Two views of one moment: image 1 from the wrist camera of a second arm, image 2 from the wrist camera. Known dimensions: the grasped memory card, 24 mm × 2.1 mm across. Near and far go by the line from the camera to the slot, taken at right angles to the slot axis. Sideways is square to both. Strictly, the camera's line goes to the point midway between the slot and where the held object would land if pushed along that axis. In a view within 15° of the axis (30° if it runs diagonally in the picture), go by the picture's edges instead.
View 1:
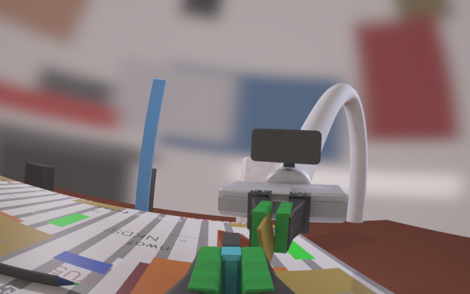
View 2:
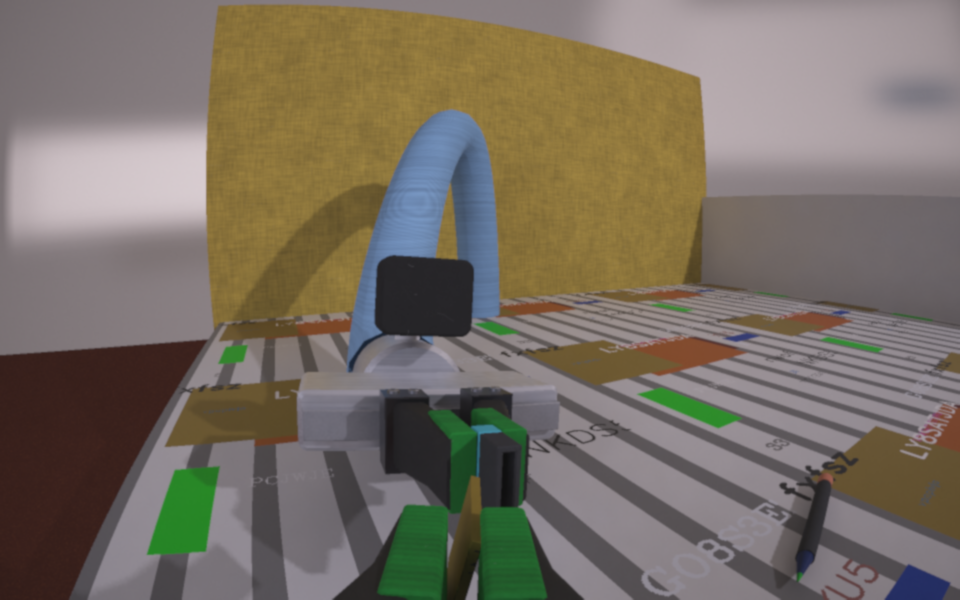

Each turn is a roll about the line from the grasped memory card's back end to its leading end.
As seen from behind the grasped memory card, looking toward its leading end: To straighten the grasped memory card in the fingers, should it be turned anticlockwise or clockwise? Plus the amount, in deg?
12° anticlockwise

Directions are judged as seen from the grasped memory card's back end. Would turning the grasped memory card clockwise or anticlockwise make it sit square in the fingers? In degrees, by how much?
12° anticlockwise

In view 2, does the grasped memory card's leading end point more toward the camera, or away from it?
Away

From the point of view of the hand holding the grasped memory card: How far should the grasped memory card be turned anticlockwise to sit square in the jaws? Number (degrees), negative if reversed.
12
